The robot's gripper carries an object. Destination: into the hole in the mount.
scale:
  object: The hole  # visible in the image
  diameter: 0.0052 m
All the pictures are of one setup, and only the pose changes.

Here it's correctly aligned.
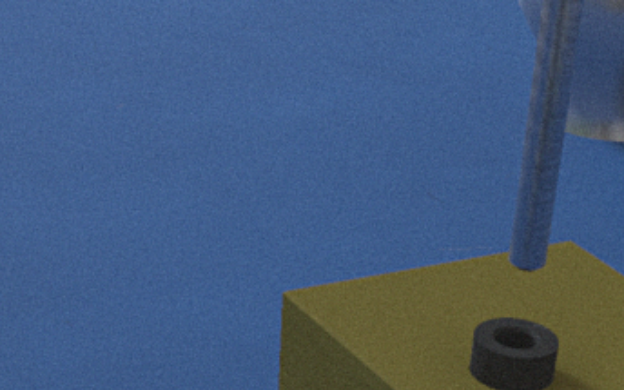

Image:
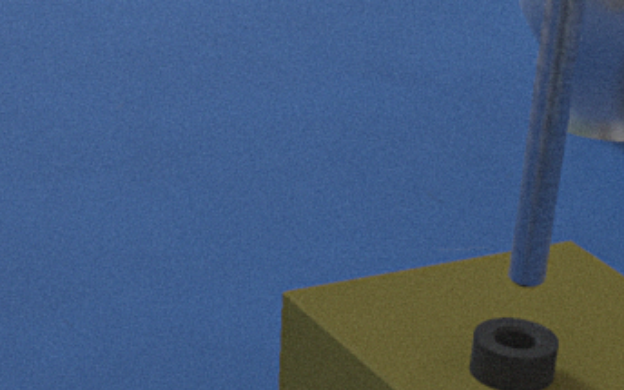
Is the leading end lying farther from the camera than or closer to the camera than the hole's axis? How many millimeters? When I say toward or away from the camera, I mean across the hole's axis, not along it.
0 mm
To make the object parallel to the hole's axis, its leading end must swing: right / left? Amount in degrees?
0 degrees

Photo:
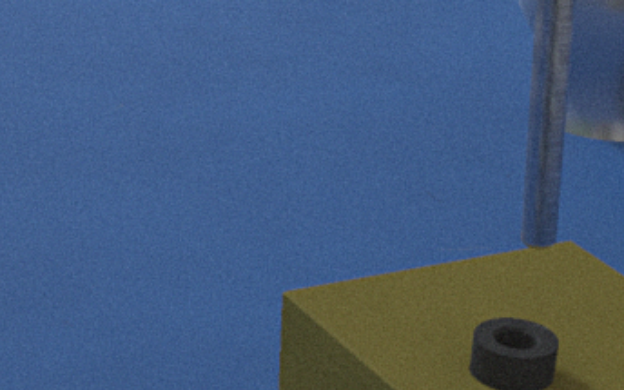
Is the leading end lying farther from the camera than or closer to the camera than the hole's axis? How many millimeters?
farther, 8 mm
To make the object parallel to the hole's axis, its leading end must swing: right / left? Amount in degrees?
left, 4 degrees

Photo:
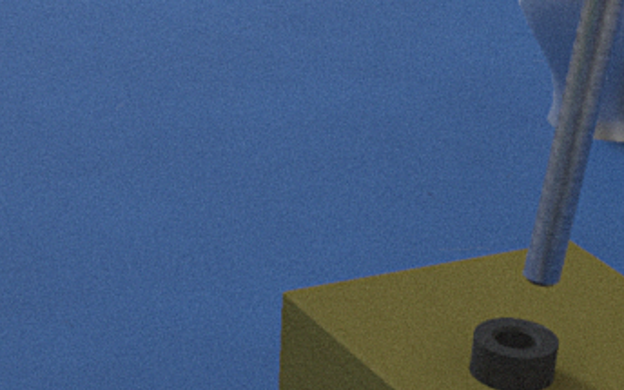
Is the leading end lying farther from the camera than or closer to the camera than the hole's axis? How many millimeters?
closer, 2 mm
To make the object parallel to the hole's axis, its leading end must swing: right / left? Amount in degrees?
right, 4 degrees

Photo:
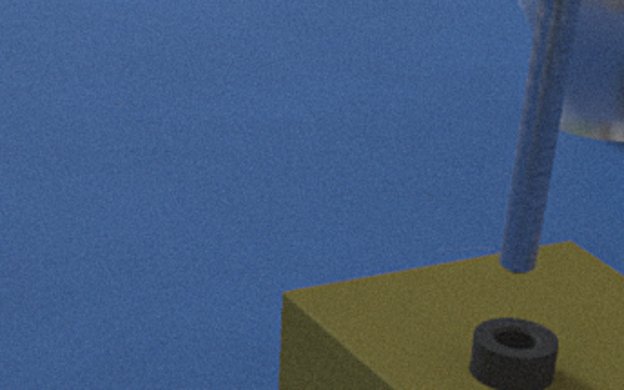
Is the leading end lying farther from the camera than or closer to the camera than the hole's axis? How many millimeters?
0 mm
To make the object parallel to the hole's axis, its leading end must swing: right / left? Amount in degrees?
right, 1 degree

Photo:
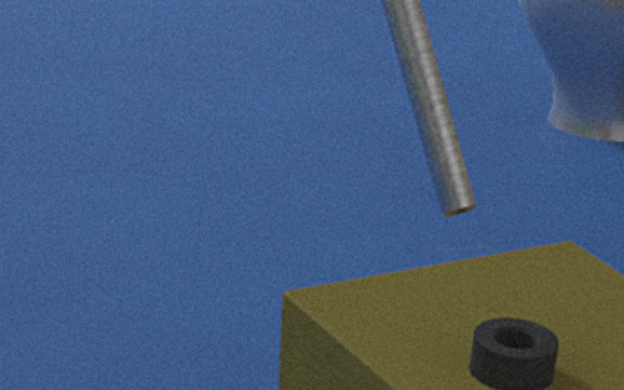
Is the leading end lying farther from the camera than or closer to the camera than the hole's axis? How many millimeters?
farther, 7 mm
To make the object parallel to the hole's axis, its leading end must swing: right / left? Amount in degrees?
left, 23 degrees

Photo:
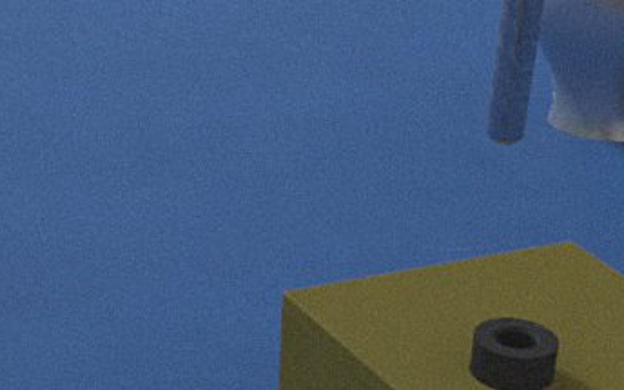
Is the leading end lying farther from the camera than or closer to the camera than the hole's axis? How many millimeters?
farther, 2 mm
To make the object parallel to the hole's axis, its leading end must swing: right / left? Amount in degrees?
right, 1 degree

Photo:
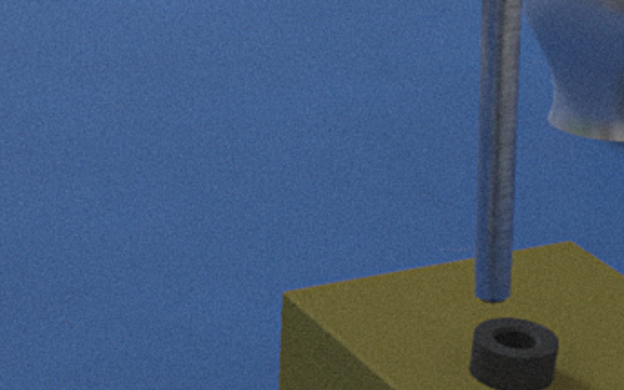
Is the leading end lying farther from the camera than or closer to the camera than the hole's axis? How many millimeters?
closer, 1 mm
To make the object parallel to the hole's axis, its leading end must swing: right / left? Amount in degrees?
left, 5 degrees
